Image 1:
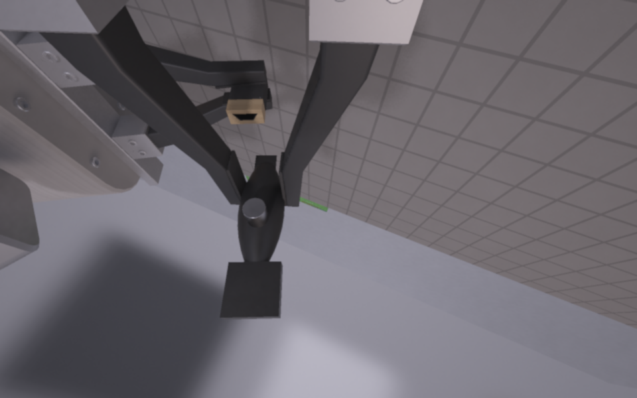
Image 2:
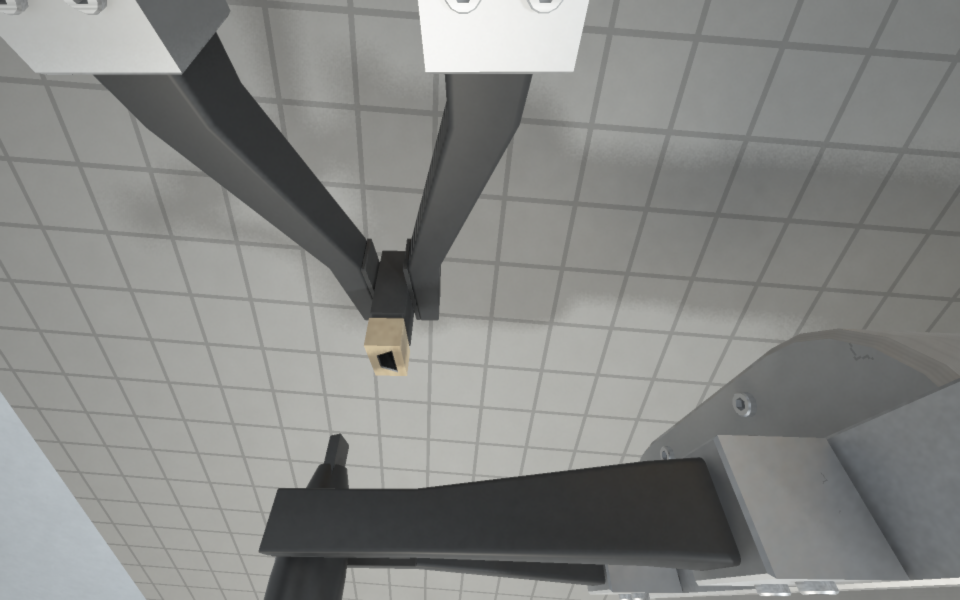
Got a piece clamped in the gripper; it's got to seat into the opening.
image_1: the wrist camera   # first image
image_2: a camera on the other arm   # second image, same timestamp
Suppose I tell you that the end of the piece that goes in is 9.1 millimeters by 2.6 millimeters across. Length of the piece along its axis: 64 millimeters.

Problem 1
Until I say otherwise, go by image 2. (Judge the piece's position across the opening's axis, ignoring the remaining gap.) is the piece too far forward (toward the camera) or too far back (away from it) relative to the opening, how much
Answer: too far back, 11 mm
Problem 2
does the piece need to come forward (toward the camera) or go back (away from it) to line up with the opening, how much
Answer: forward, 11 mm
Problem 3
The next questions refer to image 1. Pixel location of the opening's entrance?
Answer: x=245, y=117
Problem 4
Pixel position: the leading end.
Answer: x=266, y=156
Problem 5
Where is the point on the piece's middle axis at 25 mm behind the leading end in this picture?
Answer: x=262, y=206
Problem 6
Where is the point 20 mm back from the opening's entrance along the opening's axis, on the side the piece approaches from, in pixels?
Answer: x=240, y=151
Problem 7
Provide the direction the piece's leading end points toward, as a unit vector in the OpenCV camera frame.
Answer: [-0.02, -0.86, 0.52]
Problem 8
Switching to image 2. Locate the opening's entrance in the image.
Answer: x=387, y=361
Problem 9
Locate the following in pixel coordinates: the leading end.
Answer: x=339, y=439
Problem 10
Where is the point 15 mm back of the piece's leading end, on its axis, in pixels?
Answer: x=322, y=517
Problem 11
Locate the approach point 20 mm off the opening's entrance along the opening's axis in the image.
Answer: x=372, y=455
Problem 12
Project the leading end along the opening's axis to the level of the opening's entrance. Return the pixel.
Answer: x=352, y=376
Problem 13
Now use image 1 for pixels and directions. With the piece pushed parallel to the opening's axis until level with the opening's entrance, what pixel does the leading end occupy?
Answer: x=269, y=133
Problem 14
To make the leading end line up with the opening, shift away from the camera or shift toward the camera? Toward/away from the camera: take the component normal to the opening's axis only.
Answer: Toward
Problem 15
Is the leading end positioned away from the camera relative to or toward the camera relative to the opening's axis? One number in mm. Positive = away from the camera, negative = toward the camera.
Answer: +7
